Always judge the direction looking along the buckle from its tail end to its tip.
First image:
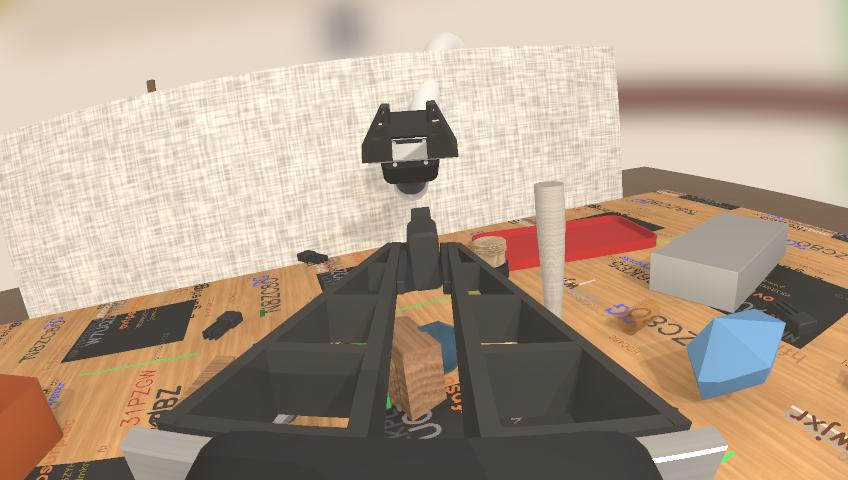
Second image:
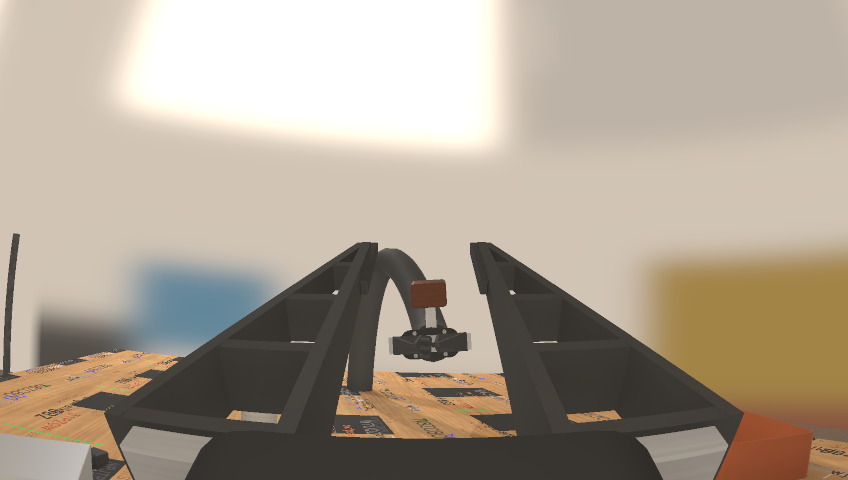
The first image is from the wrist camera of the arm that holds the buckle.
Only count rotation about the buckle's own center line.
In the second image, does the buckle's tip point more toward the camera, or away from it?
Toward
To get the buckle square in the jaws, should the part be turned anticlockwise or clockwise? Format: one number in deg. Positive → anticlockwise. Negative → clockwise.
-6
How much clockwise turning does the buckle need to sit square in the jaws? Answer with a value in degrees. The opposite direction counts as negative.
6
